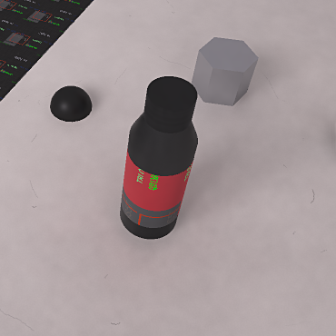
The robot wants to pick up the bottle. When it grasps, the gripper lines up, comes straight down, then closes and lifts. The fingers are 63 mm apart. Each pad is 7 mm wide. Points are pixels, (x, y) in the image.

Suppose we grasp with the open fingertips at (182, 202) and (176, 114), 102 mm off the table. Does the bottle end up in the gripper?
No
